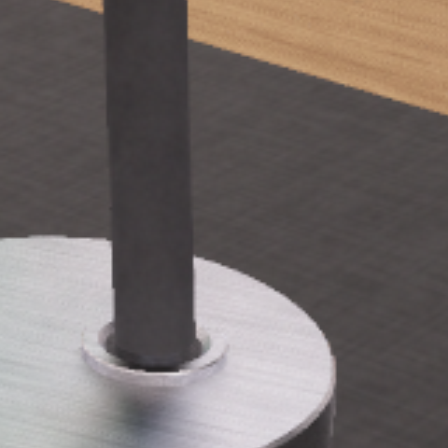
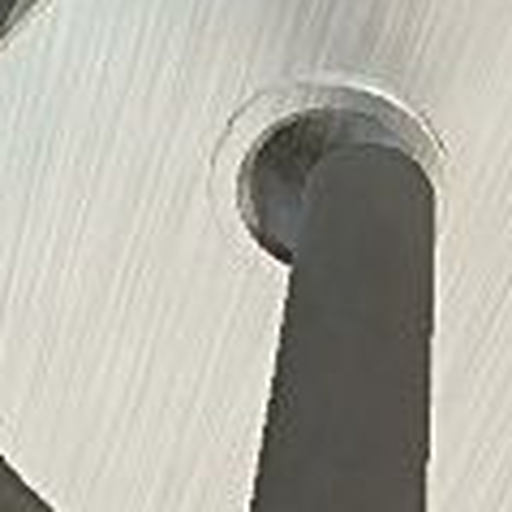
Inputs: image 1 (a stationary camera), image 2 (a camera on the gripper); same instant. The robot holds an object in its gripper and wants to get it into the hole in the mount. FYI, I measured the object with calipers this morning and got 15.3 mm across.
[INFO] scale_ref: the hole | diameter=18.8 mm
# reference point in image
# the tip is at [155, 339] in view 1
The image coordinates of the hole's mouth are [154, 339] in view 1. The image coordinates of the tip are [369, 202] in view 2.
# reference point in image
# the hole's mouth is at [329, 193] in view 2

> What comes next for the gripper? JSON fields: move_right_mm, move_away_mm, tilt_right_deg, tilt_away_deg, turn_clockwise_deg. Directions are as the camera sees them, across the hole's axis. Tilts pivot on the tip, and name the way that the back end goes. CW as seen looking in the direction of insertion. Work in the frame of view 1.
{"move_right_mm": -0.1, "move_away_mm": 4.5, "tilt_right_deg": 4, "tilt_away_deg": -4, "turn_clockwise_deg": 0}
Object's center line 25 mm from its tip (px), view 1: [151, 216]
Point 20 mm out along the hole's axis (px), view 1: [158, 245]
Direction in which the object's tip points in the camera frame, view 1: [0.07, 0.95, 0.31]
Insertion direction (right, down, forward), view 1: [0.01, 0.92, 0.38]
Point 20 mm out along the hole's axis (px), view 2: [327, 284]
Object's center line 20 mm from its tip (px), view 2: [359, 306]
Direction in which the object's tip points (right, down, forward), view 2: [0.18, -0.64, 0.75]
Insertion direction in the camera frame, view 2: [0.13, -0.59, 0.80]
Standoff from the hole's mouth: 2 mm
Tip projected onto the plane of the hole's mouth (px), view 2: [368, 192]
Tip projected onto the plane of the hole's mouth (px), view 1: [154, 350]
